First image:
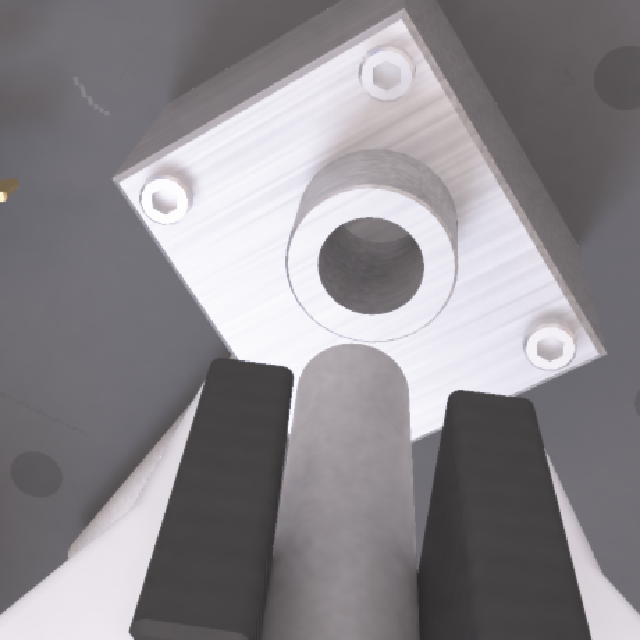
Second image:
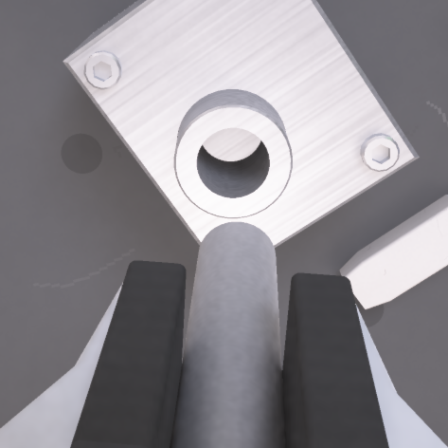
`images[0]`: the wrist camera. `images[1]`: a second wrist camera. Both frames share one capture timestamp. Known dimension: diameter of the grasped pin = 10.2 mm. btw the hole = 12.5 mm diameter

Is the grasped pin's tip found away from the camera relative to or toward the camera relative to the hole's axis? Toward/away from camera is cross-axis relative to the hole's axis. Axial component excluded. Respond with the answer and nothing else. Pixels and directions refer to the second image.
away
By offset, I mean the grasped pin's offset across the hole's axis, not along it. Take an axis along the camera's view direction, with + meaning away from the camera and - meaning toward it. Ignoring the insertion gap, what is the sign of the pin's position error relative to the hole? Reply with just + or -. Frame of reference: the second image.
+
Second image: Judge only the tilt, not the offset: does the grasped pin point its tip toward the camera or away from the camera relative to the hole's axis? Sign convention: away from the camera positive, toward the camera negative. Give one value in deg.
-2
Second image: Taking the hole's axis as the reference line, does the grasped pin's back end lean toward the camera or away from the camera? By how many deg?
2 degrees away
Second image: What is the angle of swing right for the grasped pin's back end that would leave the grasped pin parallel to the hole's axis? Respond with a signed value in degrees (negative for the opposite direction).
3
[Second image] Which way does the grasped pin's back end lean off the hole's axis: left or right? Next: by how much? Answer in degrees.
3 degrees left
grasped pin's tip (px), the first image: [352, 394]
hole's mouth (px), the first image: [370, 266]
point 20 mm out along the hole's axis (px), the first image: [359, 344]
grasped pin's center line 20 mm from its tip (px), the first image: [346, 515]
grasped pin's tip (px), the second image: [236, 257]
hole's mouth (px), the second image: [233, 163]
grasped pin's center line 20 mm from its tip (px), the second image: [233, 336]
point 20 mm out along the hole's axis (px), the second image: [235, 201]
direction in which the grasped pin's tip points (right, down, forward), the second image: [0.10, -0.33, 0.94]
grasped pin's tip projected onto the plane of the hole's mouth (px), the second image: [231, 177]
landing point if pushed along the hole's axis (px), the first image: [373, 246]
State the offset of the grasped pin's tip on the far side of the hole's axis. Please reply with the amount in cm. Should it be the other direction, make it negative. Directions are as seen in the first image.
-0.3
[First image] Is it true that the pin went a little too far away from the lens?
No
